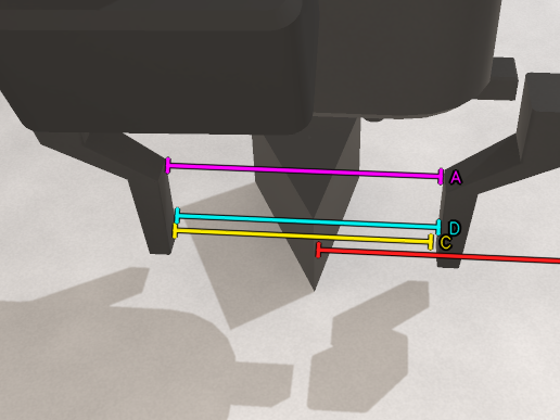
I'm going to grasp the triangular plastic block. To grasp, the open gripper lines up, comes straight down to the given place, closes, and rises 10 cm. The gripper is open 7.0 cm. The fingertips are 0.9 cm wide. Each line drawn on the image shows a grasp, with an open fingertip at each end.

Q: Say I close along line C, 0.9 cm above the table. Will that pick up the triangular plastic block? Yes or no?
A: Yes
